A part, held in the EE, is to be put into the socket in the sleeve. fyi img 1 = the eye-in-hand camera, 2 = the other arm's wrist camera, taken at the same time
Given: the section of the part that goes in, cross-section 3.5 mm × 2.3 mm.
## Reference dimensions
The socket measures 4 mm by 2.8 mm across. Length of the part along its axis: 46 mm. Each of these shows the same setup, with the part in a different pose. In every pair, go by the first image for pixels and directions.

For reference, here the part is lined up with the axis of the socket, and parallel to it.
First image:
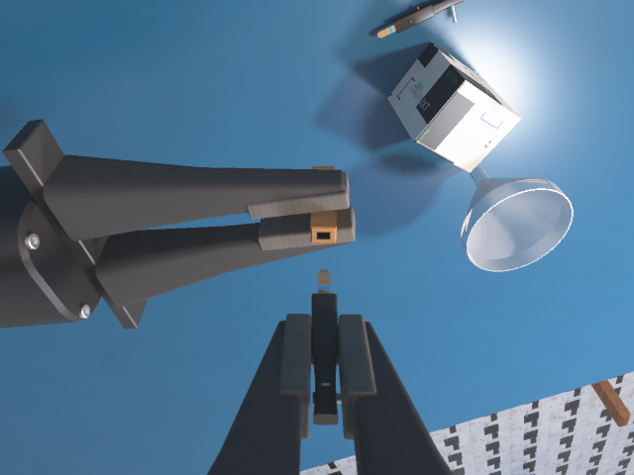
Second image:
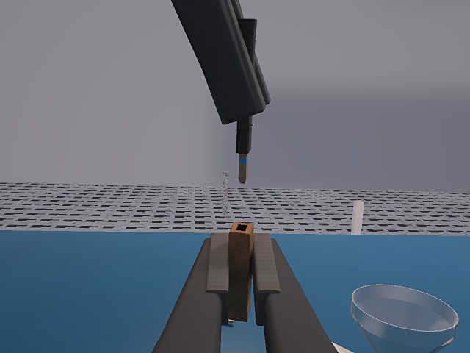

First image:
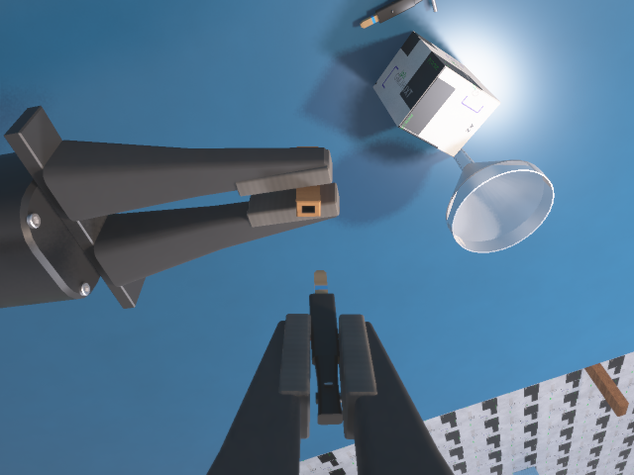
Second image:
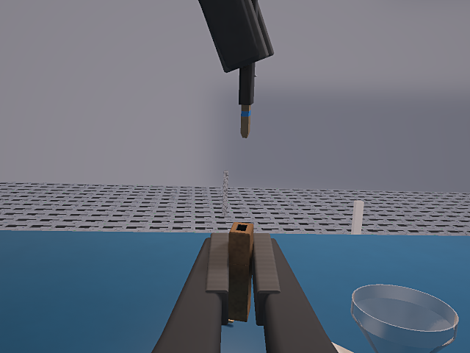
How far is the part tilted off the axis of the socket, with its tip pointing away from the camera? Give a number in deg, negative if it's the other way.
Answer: 0
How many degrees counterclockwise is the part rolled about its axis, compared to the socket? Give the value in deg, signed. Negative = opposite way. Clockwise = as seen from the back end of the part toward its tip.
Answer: -1
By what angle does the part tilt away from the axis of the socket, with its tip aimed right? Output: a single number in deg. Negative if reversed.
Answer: -2

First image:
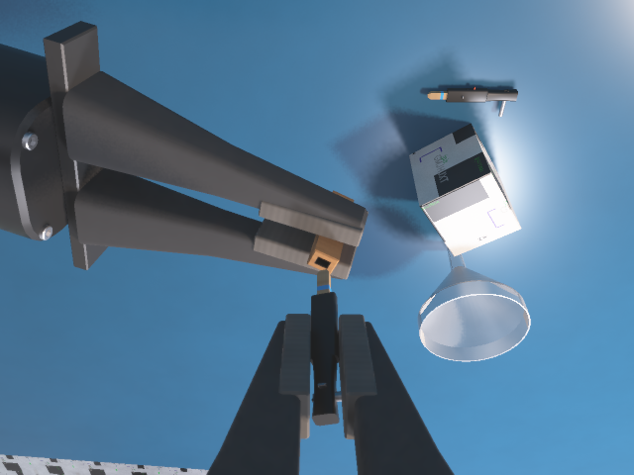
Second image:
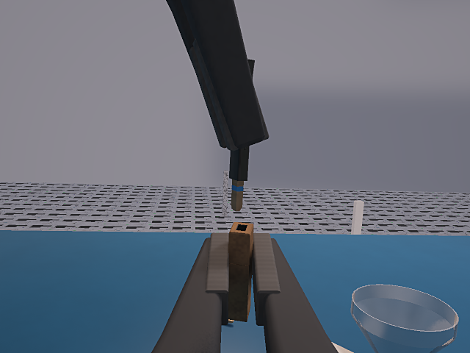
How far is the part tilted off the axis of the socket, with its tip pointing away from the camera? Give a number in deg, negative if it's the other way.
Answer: -2
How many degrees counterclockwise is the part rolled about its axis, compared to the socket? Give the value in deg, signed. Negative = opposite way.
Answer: 38
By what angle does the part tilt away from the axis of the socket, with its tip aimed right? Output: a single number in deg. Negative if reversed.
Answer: -12

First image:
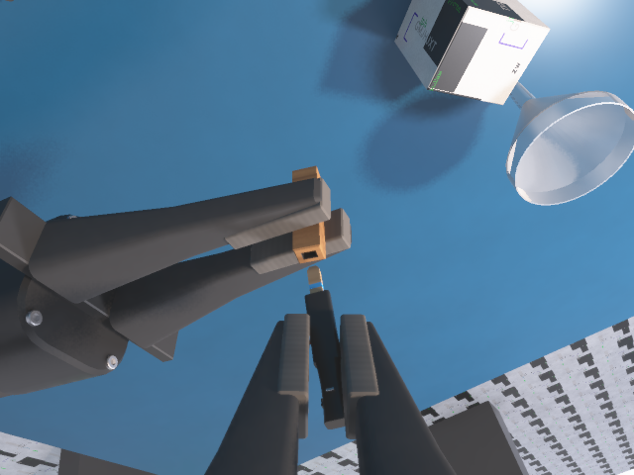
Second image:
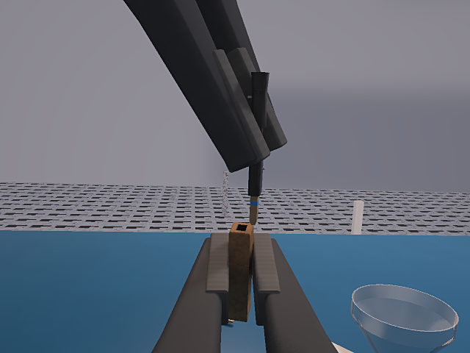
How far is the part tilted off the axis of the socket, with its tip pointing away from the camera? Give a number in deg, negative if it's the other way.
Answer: 2
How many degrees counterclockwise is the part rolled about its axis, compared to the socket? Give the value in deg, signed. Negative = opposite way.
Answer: -1
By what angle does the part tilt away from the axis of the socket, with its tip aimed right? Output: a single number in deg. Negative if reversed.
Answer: -5

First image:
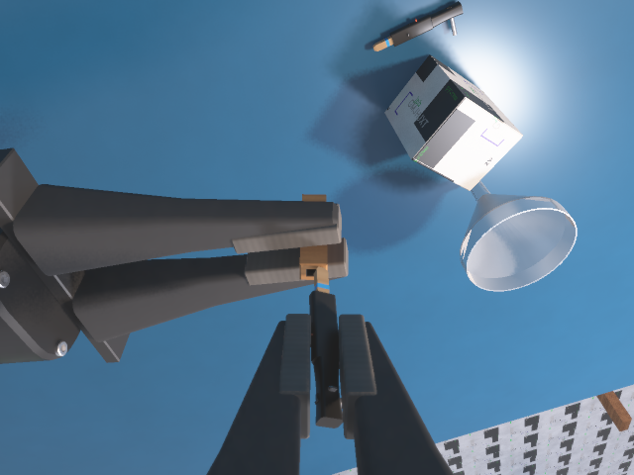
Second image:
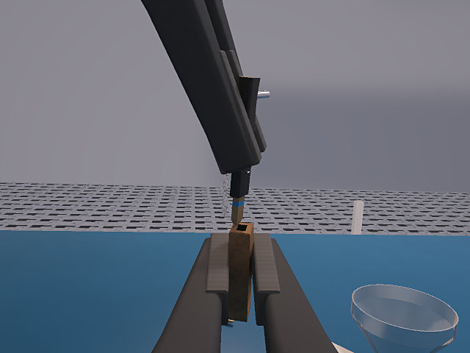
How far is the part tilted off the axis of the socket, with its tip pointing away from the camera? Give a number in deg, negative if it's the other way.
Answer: -3
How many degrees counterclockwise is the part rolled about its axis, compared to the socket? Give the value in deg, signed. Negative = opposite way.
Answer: -21
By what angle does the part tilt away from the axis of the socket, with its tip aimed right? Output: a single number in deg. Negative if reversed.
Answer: -2
